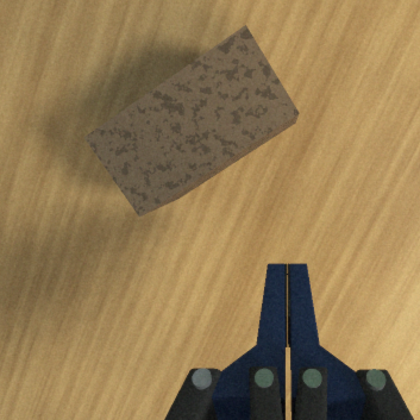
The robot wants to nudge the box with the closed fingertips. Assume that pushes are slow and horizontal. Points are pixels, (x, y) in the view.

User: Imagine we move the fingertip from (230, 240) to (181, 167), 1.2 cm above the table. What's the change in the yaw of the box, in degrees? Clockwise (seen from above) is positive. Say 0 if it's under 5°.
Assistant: 23
